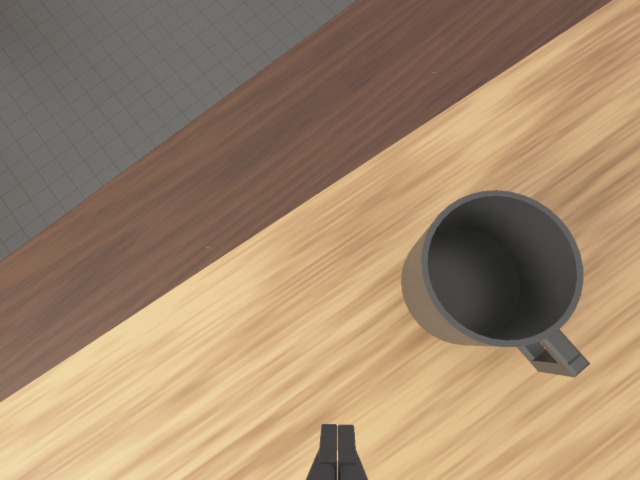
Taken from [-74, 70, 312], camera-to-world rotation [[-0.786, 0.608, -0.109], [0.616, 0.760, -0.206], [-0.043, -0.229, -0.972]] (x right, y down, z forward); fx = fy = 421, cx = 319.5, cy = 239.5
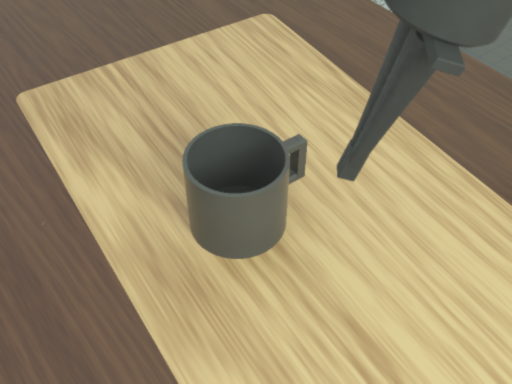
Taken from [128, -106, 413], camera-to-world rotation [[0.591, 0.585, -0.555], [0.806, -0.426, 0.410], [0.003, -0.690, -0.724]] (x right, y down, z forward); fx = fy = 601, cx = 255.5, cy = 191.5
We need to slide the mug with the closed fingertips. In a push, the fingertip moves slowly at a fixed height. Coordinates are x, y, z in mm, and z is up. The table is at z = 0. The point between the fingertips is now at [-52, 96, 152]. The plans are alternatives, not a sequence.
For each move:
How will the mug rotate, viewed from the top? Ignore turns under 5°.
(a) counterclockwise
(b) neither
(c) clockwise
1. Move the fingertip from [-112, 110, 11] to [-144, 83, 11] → c
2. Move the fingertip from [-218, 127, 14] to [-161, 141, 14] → c
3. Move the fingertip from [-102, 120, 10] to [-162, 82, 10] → c
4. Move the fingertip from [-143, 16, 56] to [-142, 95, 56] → a
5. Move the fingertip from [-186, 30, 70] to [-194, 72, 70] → c
